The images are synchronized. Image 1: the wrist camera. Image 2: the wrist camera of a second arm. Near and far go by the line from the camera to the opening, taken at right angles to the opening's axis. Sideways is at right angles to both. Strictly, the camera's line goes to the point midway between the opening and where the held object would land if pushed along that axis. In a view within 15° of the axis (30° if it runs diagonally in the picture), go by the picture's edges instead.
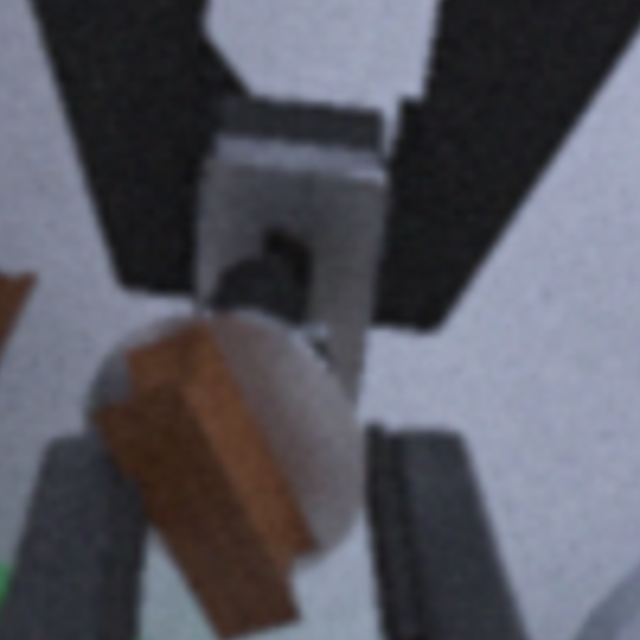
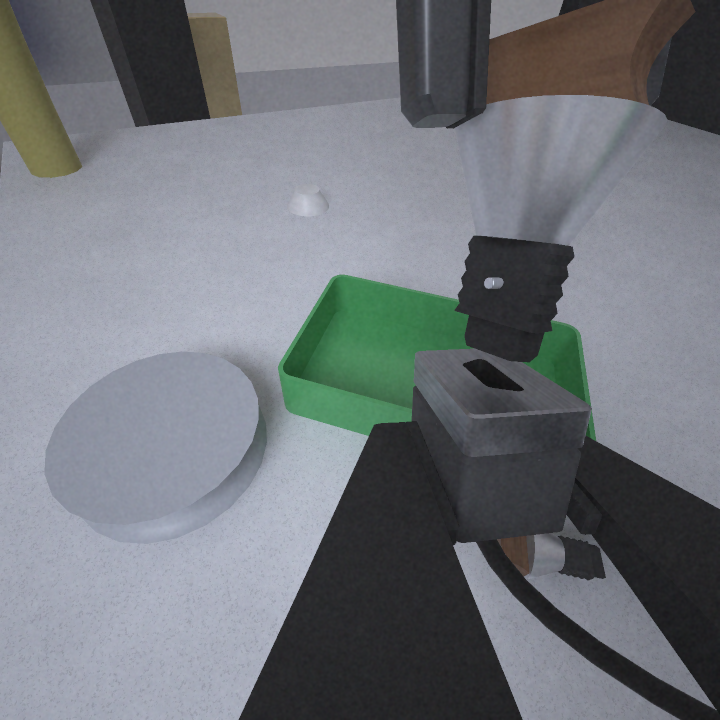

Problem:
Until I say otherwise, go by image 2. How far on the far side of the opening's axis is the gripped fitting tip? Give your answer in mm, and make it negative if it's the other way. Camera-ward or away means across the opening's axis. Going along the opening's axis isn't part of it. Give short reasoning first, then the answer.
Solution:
Image 2: tip at (492, 351), opening at (488, 373)
Image 1: tip at (285, 303), opening at (284, 293)
Let g be the gap along the axis, d the offset away from image 2's camera, and s the offset to the right in image 2
s ≈ 0.3 mm
In image 2 it looks 3.8 mm out along the axis: 0.93 g + 0.36 d = 3.8
In image 1 it looks 1.0 mm out along the axis: 0.41 g + 0.8 d - 0.44 s = 1.0
Solving: g = 4.4 mm, d = -0.8 mm
So: -0.8
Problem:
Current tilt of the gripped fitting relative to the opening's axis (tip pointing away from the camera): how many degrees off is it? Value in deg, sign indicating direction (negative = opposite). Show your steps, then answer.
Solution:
If it were straight, the gripped fitting would be seen about 72° from end-on
It's seen about 76° from end-on
Its tail end leans 76 - 72 = 4° away from the camera, so its tip points towards the camera
So: -4
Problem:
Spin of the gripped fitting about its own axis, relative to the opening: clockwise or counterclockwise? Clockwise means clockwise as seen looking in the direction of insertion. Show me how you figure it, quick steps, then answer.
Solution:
Across its tip, its midline runs from (464, 341) to (524, 363)
Matched to the opening, that would run from (477, 341) to (510, 363)
So it's rolled about 31° counterclockwise
So: Counterclockwise
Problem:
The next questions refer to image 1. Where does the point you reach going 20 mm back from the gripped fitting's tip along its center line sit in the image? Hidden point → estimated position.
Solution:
(251, 387)
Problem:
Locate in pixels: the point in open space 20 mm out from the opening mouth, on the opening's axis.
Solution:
(275, 378)
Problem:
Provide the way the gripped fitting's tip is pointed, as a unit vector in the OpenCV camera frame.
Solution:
[0.16, -0.48, 0.86]
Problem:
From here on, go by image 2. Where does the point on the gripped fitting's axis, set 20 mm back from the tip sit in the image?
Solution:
(523, 226)
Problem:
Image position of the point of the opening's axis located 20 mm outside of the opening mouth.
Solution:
(503, 255)
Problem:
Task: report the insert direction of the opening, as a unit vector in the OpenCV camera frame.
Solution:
[0.00, 0.94, 0.34]
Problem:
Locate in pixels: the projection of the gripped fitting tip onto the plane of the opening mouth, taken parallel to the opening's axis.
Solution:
(489, 375)
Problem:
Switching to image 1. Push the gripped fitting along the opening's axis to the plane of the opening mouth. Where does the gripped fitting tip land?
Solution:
(286, 286)
